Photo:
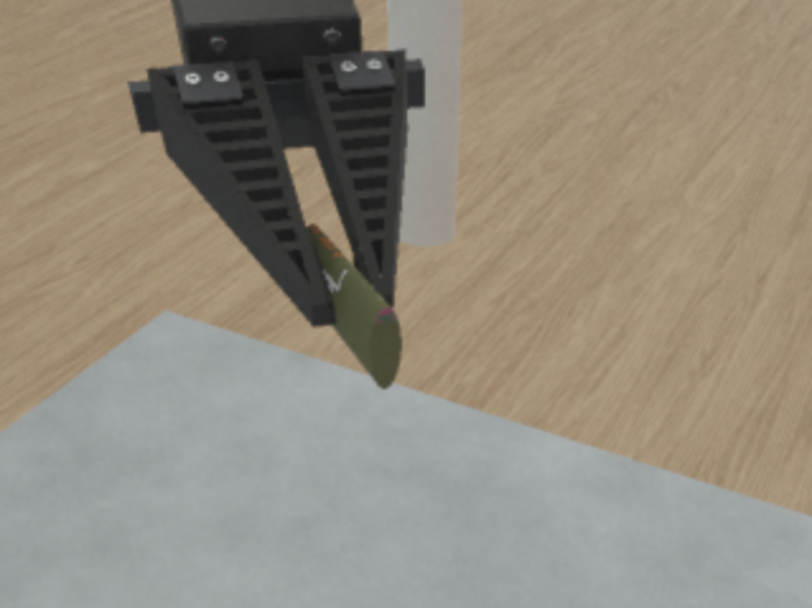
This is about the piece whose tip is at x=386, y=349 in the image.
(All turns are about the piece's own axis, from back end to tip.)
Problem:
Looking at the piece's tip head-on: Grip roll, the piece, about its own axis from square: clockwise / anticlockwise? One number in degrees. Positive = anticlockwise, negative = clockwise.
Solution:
-10
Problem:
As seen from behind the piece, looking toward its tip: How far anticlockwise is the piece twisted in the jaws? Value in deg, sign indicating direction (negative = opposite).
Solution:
10
